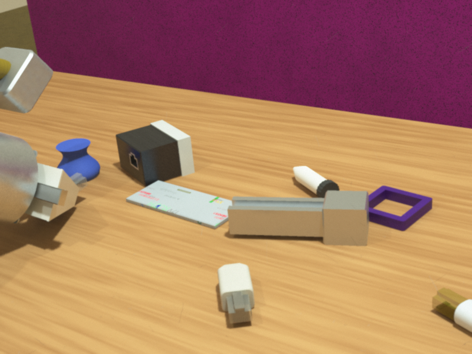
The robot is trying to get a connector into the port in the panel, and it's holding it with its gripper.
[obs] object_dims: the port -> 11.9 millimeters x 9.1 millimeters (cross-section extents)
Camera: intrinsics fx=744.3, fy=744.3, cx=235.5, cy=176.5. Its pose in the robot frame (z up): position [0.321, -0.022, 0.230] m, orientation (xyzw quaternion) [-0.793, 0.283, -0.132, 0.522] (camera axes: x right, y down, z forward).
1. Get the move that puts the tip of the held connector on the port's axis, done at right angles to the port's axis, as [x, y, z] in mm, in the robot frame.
[0.1, 1.7, 0.7]
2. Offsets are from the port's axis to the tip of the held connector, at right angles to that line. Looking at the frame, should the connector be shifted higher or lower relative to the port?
Higher
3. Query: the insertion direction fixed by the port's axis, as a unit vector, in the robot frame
[1.00, -0.08, 0.00]
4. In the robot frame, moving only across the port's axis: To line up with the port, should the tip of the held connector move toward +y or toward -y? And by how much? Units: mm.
1.7 mm +y
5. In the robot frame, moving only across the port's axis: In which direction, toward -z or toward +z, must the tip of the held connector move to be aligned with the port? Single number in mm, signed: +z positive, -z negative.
0.7
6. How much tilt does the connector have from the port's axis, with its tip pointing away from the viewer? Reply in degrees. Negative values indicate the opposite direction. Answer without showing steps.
19
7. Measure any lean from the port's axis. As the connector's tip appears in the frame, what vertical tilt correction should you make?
Tip tilted down
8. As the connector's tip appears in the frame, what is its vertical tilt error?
Tip tilted up
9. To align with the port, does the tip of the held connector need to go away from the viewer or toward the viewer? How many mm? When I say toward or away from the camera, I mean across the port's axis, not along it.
Unclear from this view: somewhere between 7.0 mm toward and 3.0 mm away. I'd look again from closer, or from another side.
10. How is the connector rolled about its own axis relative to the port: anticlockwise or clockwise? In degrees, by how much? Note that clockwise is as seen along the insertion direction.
Hard to tell from this view: somewhere between 25 deg clockwise and 4 deg anticlockwise. A closer look or another angle would help.
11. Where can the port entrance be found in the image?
[133, 161]
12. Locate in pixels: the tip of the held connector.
[81, 179]
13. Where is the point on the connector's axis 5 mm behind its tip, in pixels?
[76, 183]
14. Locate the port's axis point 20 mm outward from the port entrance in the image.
[108, 169]
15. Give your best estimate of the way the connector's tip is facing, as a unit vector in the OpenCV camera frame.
[0.56, -0.48, 0.67]
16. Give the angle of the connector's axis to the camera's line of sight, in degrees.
57
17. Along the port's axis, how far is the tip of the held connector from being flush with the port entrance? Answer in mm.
41.8 mm
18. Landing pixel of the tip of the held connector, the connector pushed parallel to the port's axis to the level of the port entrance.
[134, 163]
